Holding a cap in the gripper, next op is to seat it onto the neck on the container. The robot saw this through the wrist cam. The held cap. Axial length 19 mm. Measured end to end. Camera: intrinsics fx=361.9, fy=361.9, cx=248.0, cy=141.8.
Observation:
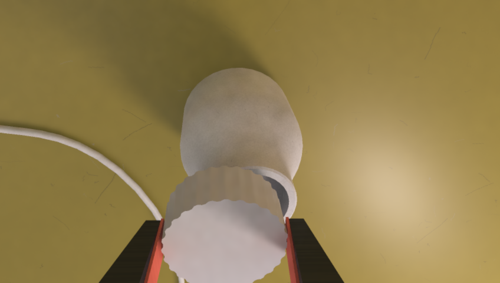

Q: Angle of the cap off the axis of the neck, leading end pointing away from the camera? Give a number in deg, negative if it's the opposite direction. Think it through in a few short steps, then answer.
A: If it were straight, the cap would be seen about 42° from end-on
It's seen about 42° from end-on
Its tail end leans 42 - 42 = 0°
Final answer: 0
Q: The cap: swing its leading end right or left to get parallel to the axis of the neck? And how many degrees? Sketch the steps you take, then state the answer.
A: Leading end at (223, 211)
10 mm back along its center line: (224, 230)
If it were straight, that would be at (225, 230)
The difference has a component of 0.2 px left
At about 2.71 px/mm, that's 0.2 / 2.71 = 0.1 mm
Its tail end leans asin(0.1 / 10) = 1° that way, so its leading end points right
Final answer: 1° left
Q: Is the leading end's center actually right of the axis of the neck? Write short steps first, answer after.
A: Leading end at (223, 211), neck at (251, 205)
Gap along the axis ≈ 1.9 mm
Pushed straight on, it lands at (223, 208)
Its miss has a component of 27.4 px left
Scale that way ≈ 2.51 px/mm
Offset = 27.4 / 2.51 = 10.9 mm
Final answer: no
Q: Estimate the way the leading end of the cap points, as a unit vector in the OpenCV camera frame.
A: [-0.09, -0.52, 0.85]
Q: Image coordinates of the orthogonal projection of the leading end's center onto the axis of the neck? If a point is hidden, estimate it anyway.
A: (251, 208)
